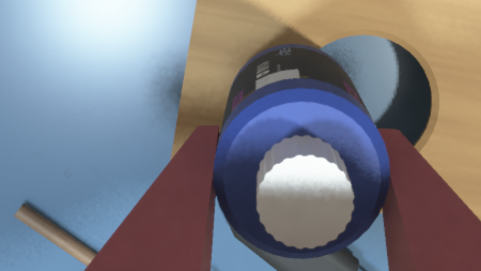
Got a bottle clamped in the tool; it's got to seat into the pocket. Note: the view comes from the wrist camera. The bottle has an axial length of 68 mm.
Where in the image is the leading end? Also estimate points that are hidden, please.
(292, 106)
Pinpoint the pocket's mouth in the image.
(361, 105)
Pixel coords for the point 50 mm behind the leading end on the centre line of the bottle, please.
(300, 168)
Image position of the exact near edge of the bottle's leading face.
(278, 52)
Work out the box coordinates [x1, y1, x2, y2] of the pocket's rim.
[290, 36, 432, 172]
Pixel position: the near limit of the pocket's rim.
(345, 38)
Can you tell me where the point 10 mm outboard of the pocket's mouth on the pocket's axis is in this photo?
(366, 118)
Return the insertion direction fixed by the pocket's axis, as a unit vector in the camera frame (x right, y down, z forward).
[0.00, -0.23, 0.97]
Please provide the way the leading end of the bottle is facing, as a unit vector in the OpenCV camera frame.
[0.00, -0.16, 0.99]
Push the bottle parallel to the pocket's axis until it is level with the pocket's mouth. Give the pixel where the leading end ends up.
(291, 102)
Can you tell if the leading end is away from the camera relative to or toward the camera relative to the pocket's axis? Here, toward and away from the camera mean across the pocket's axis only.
Toward
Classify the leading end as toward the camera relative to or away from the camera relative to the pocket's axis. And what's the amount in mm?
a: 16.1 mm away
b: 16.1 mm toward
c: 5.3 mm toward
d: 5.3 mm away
c
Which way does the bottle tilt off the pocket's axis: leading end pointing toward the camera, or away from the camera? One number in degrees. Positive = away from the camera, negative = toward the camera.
4
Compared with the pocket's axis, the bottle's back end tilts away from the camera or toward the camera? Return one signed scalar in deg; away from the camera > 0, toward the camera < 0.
-4
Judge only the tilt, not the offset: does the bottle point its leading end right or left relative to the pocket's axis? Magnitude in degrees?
Left, 1°
